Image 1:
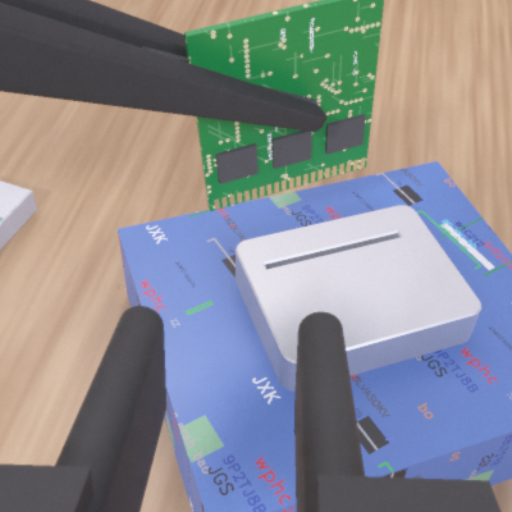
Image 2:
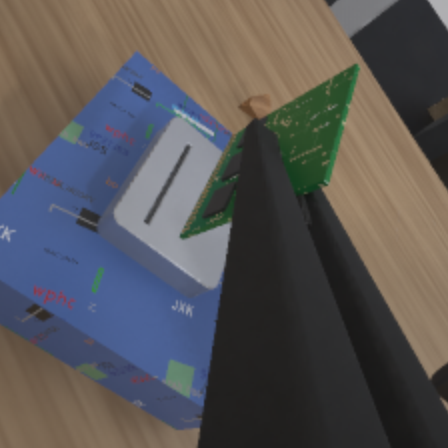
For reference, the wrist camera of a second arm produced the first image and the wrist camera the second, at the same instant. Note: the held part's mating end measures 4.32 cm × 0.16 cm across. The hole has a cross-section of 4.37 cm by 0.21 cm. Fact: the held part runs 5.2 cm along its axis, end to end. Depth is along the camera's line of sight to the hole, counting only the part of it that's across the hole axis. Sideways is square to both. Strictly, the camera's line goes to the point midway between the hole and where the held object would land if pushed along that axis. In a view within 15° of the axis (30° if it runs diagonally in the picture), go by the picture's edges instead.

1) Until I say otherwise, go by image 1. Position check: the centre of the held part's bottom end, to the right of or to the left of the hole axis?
left
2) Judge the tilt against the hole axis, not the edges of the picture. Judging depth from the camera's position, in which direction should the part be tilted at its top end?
Away from the camera's position
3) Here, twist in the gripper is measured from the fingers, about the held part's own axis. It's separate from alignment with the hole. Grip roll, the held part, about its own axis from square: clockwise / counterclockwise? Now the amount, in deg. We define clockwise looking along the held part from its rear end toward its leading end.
clockwise, 0.4°
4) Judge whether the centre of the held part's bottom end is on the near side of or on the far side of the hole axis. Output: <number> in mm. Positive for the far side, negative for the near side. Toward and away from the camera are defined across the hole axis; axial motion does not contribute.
-10.5
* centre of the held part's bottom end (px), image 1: (288, 187)
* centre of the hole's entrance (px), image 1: (334, 249)
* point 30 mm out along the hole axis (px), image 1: (346, 172)
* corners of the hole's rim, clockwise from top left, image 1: (264, 263), (397, 231), (401, 236), (267, 268)
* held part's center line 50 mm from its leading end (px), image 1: (287, 19)
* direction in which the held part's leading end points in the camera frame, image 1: [0.03, 0.62, 0.79]
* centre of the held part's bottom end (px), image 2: (209, 182)
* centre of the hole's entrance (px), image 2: (170, 180)
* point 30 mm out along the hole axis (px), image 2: (217, 143)
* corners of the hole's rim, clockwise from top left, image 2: (188, 143), (192, 146), (149, 224), (144, 221)
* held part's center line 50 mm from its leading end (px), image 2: (337, 119)
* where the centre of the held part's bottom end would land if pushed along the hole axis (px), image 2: (157, 218)
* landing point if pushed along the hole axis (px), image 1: (282, 269)
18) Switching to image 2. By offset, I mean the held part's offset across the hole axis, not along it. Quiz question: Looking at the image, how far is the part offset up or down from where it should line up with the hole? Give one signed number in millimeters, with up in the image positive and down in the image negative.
-8.7 mm
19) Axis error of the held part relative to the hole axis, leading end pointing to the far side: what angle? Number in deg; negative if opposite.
3.9
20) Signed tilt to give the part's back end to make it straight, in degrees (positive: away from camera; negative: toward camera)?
+3.9°
